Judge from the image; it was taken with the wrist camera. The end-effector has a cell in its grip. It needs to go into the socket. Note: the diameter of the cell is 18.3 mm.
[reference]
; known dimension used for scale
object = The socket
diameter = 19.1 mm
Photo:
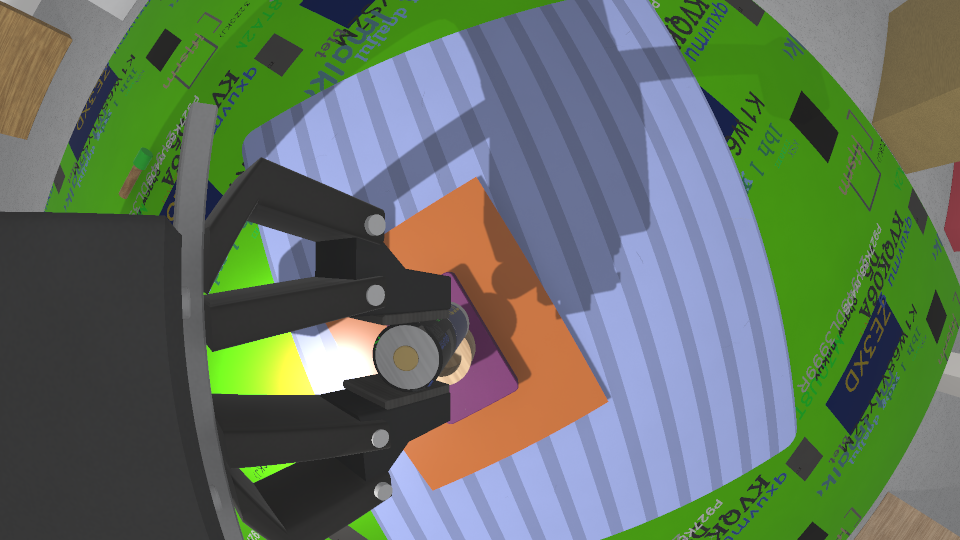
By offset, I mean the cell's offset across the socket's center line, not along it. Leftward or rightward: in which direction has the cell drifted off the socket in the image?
Rightward
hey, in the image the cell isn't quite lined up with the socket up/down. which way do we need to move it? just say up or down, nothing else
down
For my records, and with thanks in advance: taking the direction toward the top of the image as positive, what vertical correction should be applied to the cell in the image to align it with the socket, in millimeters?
-16.1 mm
